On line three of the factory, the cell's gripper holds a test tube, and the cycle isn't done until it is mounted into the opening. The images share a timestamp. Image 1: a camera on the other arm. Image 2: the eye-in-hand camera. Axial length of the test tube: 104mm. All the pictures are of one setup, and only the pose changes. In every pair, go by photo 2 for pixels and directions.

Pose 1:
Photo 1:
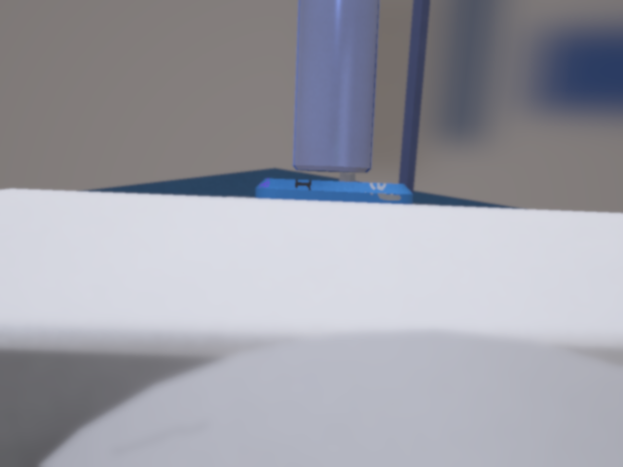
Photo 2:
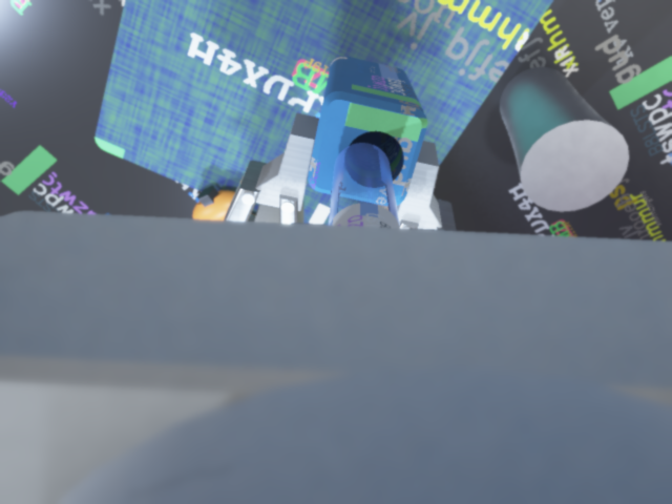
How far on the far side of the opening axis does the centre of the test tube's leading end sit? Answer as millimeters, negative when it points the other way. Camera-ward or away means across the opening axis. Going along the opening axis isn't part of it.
2.0

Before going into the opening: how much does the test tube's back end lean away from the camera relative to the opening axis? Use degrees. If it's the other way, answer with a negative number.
0
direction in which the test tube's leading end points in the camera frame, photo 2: [0.03, -0.48, 0.88]

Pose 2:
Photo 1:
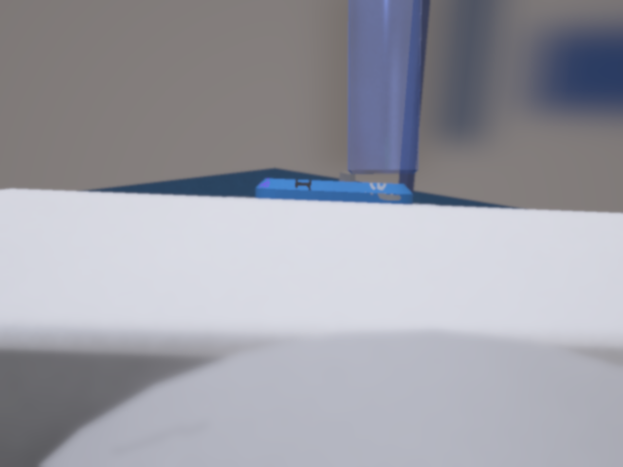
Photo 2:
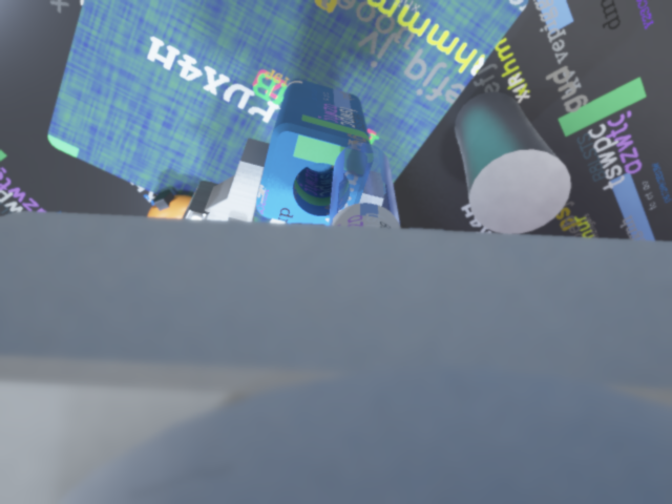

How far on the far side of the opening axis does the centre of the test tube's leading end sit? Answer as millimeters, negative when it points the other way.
-7.7

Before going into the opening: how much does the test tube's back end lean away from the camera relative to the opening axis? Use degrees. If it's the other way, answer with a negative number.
0
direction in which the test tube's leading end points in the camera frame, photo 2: [0.03, -0.48, 0.88]

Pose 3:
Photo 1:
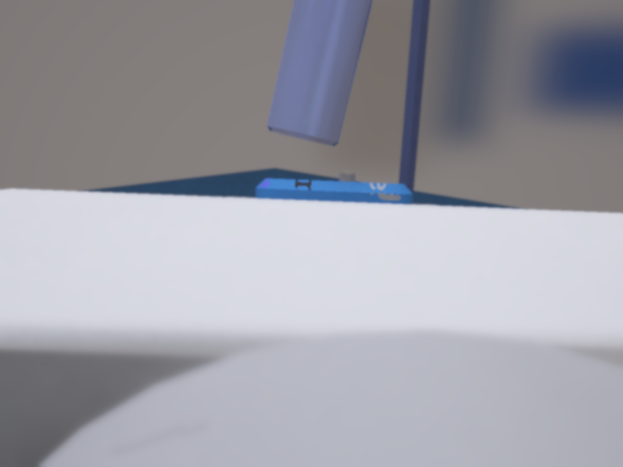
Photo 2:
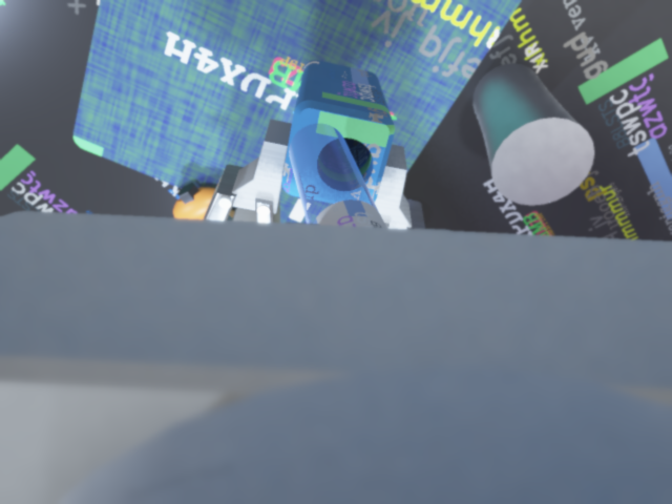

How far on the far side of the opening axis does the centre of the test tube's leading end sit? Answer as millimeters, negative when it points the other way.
-9.5

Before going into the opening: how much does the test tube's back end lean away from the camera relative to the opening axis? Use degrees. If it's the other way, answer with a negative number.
6
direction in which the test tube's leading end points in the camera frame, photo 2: [-0.18, -0.57, 0.80]

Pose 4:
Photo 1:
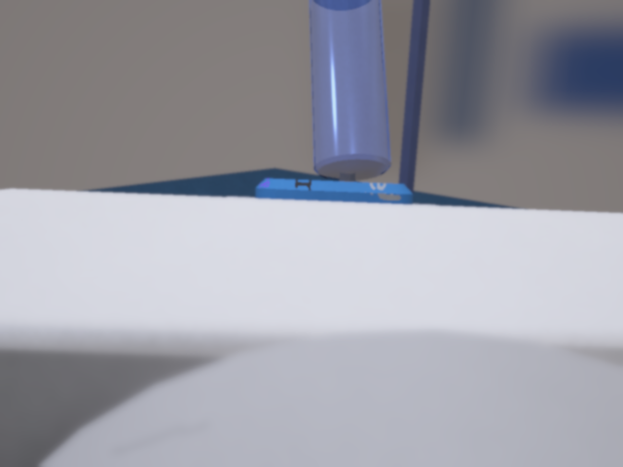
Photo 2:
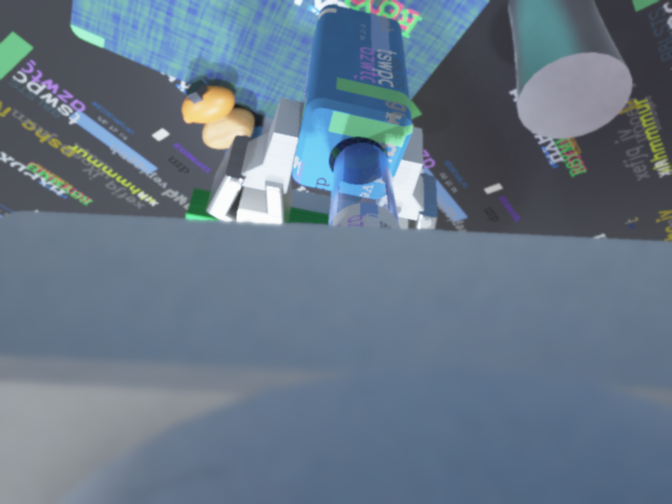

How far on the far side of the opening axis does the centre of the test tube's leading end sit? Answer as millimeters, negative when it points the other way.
1.1

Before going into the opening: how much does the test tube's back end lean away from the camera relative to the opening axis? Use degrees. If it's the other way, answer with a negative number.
-18
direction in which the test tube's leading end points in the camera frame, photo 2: [0.03, -0.48, 0.88]

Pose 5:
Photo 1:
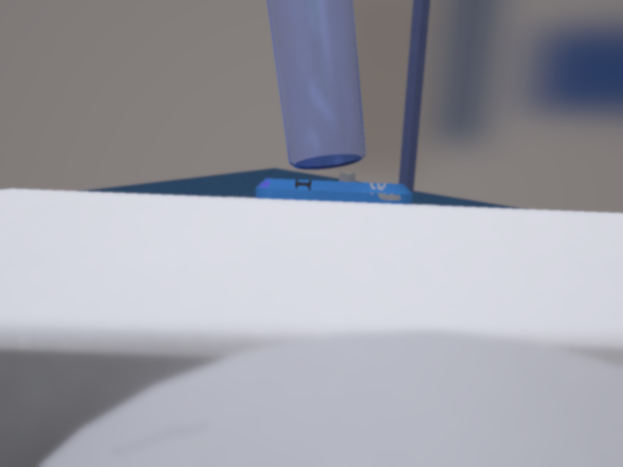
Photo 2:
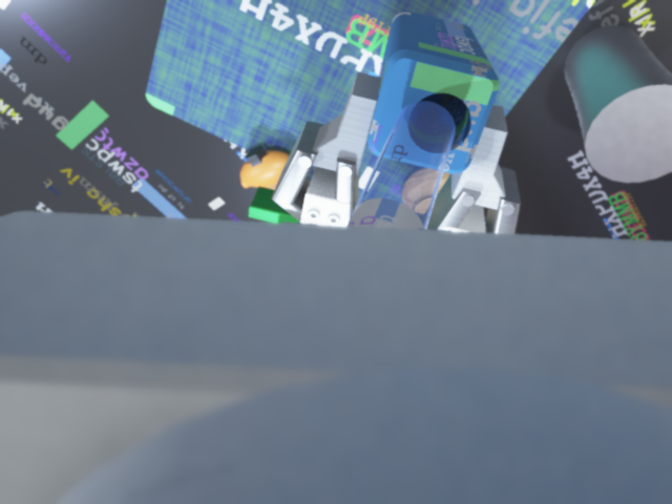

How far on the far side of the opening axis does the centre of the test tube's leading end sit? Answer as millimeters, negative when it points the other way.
-1.4

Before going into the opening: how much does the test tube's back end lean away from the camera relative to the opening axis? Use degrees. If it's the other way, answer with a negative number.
8
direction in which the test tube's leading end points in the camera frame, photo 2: [0.31, -0.66, 0.69]
